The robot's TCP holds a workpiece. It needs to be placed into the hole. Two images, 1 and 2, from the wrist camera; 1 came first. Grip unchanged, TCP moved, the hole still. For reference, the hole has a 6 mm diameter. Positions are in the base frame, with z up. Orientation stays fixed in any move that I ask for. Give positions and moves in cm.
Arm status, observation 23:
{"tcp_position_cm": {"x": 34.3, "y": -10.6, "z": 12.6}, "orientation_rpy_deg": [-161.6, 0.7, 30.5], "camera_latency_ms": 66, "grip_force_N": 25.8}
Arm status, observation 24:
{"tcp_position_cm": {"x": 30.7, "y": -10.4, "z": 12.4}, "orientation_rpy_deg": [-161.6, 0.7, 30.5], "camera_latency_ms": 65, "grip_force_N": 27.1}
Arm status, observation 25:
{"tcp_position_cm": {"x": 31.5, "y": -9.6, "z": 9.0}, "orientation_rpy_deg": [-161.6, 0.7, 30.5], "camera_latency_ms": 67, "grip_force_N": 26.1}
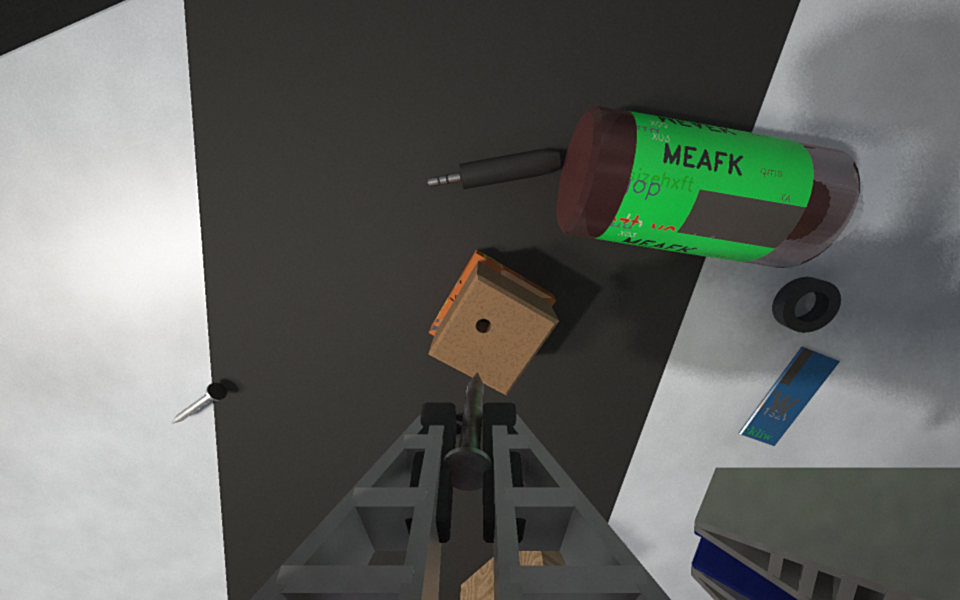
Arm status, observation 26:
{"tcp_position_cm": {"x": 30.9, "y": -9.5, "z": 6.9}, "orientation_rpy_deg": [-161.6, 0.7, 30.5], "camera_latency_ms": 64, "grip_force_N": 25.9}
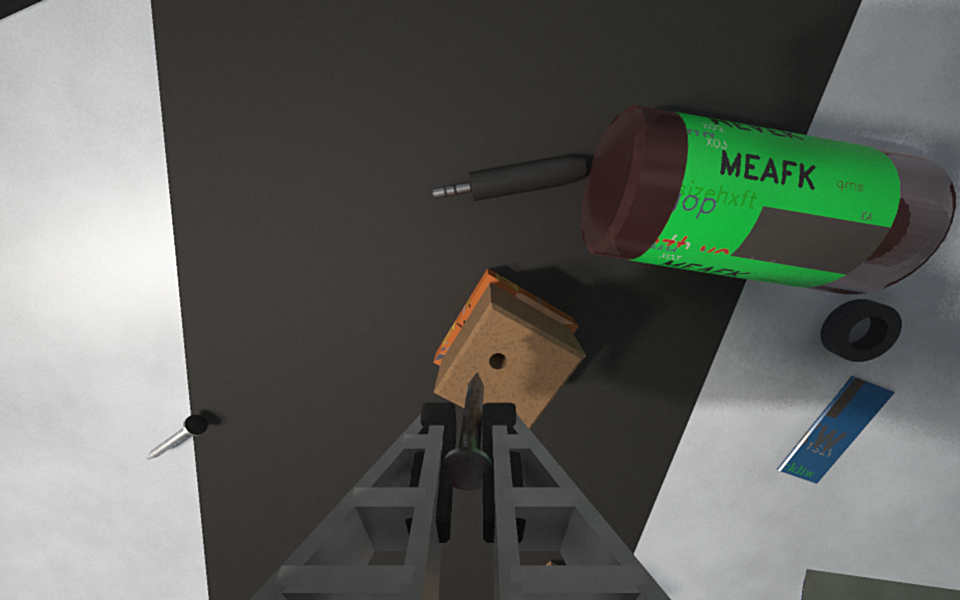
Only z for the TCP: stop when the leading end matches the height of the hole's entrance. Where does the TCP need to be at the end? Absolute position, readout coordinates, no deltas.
{"x": 30.9, "y": -9.5, "z": 5.2}
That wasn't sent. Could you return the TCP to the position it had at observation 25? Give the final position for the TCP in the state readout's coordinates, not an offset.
{"x": 31.5, "y": -9.6, "z": 9.0}
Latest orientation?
[-161.6, 0.7, 30.5]
